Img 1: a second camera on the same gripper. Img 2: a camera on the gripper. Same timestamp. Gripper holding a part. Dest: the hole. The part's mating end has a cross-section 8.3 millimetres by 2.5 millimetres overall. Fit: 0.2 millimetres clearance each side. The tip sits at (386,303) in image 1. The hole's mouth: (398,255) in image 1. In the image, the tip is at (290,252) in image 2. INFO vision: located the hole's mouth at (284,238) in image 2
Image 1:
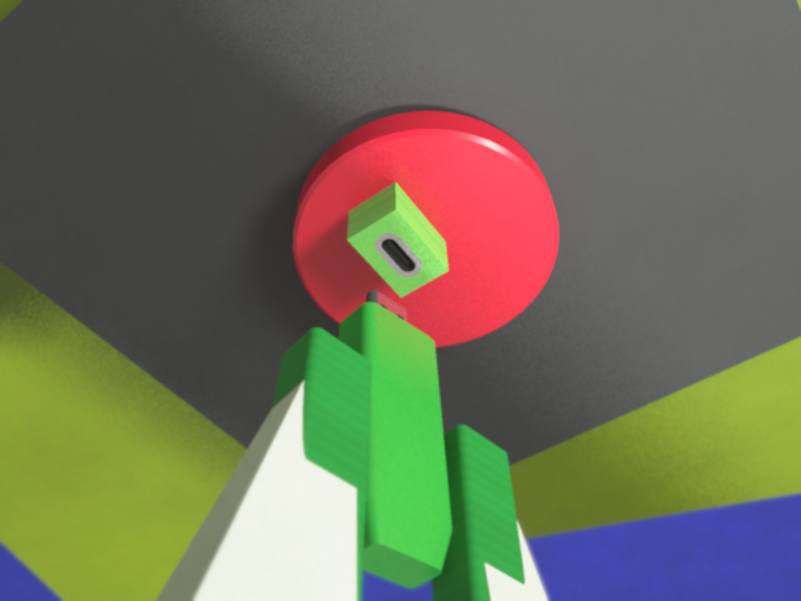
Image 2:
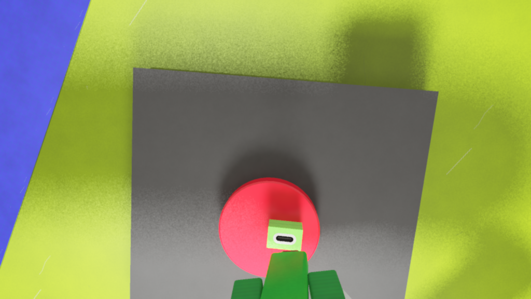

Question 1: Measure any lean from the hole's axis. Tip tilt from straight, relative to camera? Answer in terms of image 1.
4° toward the camera.
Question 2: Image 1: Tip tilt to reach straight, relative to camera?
4° away from the camera.
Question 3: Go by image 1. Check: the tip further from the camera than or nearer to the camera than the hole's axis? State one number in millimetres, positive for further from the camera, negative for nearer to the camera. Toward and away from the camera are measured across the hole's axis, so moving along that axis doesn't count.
-1.4
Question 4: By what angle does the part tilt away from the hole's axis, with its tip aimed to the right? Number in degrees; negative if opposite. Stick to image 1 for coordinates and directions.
-1
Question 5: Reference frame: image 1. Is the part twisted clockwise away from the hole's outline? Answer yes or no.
No
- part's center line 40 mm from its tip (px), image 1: (393,515)
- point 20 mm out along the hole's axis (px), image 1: (400,326)
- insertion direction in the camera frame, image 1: [-0.01, -0.63, 0.78]
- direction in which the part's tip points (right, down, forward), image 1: [-0.03, -0.68, 0.73]
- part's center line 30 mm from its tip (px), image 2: (286,291)
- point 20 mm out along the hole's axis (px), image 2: (284,259)
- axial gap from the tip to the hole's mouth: 15.6 mm
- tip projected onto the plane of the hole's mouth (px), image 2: (289,237)
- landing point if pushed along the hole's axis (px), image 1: (386,249)
